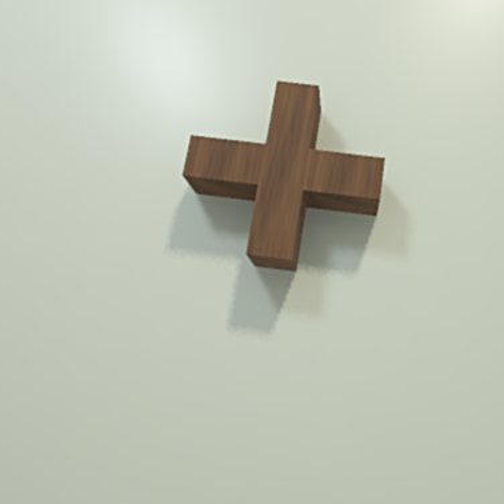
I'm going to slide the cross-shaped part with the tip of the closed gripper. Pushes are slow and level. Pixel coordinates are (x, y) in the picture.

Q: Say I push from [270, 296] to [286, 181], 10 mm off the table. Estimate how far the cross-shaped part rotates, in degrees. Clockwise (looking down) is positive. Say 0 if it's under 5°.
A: 0
